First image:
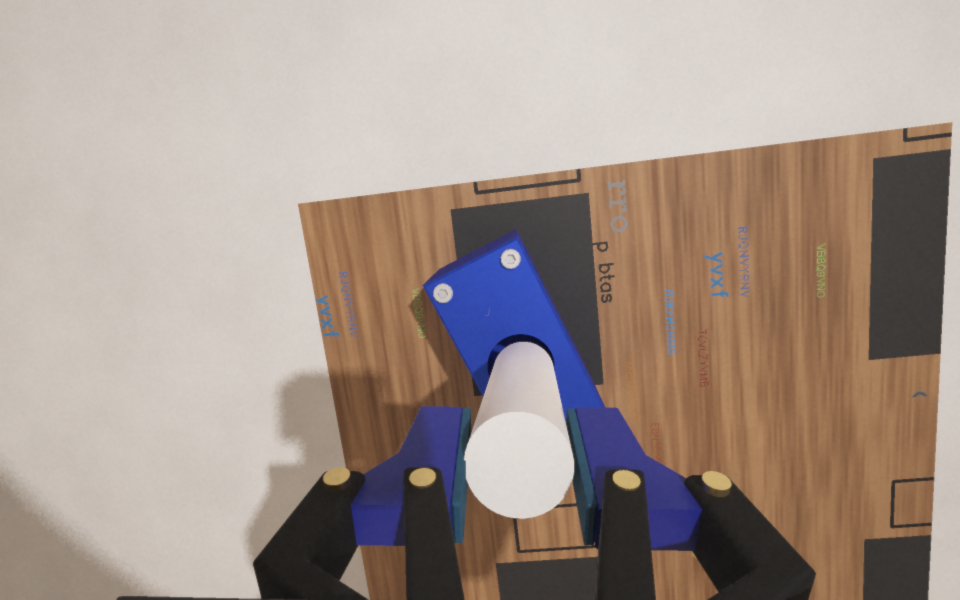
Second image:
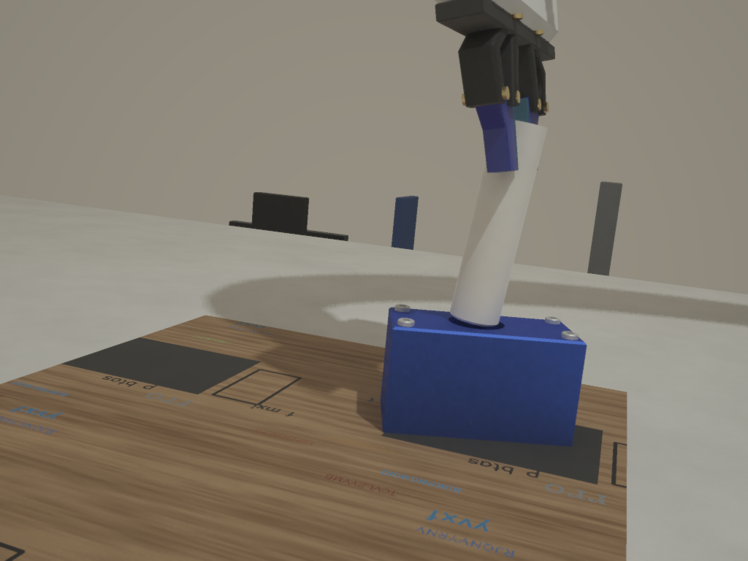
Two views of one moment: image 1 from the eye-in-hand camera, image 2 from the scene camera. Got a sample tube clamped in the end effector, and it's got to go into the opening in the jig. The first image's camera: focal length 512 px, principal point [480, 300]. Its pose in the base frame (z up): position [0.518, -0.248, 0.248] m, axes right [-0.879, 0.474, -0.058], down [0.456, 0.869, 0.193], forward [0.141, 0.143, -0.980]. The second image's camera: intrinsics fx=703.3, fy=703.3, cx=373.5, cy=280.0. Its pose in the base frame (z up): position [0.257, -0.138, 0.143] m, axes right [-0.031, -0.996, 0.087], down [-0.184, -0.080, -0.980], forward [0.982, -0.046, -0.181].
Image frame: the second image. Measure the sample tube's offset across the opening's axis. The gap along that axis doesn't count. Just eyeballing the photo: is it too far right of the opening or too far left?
It's too far left.

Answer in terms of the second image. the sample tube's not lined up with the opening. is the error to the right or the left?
to the left

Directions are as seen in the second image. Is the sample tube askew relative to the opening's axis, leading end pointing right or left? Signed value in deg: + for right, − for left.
-7

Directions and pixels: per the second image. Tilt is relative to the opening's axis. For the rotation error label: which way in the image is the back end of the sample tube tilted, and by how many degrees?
Right, 7°

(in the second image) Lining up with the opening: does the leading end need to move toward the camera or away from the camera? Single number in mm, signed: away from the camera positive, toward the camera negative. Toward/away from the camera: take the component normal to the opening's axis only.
1
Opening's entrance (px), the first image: [520, 366]
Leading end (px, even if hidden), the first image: [523, 370]
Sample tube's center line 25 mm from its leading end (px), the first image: [522, 389]
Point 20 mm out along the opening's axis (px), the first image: [522, 387]
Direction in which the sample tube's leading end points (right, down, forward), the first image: [0.10, -0.08, 0.99]
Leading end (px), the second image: [473, 319]
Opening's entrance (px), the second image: [476, 322]
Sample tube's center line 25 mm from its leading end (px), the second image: [487, 261]
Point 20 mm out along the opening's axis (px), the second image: [481, 275]
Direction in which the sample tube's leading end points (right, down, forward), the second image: [-0.20, 0.96, 0.19]
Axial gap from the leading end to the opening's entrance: 1 mm
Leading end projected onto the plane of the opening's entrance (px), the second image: [473, 322]
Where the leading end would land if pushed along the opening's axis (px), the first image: [523, 369]

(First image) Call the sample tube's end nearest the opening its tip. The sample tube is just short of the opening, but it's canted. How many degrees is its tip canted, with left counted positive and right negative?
-2°

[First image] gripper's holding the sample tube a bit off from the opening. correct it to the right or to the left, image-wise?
to the left

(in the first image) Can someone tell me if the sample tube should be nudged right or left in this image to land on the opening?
It should be nudged left.
